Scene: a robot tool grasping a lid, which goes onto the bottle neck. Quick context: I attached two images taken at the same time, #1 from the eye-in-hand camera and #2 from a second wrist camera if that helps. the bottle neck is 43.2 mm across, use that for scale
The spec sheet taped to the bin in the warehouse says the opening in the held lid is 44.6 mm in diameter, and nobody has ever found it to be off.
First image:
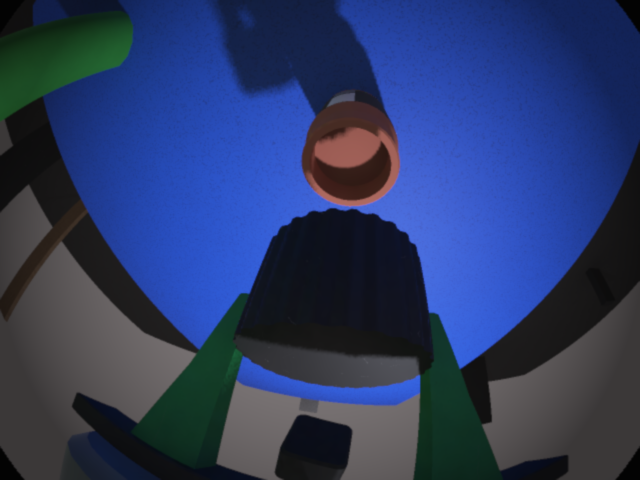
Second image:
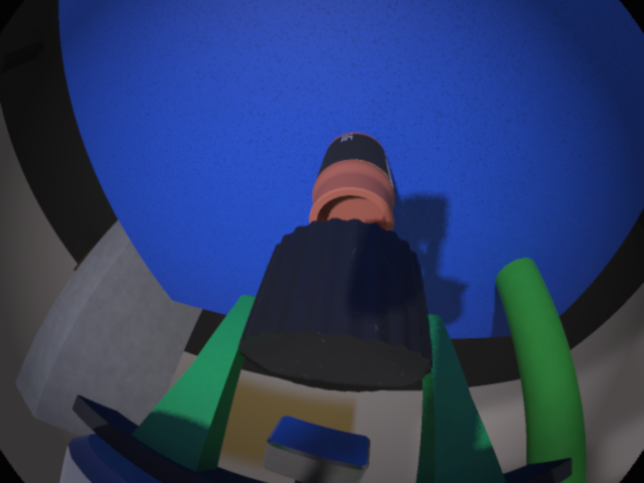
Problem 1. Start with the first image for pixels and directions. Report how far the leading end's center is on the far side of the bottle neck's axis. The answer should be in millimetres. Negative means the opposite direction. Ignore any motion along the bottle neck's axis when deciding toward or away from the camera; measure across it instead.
15
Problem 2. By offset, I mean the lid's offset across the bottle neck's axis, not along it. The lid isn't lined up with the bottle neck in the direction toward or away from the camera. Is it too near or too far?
Too far
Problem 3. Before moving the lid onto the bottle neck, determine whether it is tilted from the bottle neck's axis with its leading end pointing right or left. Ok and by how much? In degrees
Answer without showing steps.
0°
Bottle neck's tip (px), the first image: [350, 166]
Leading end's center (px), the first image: [342, 271]
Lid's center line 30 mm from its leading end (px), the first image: [331, 363]
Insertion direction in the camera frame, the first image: [0.14, -0.68, 0.72]
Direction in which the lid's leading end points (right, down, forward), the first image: [0.14, -0.68, 0.72]
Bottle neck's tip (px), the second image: [351, 225]
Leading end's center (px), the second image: [344, 278]
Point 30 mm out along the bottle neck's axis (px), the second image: [347, 270]
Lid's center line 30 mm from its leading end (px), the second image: [333, 368]
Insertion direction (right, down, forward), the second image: [0.14, -0.68, 0.72]
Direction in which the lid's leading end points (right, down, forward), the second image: [0.14, -0.68, 0.72]
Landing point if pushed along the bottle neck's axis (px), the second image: [351, 200]
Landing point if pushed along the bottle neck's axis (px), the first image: [349, 194]
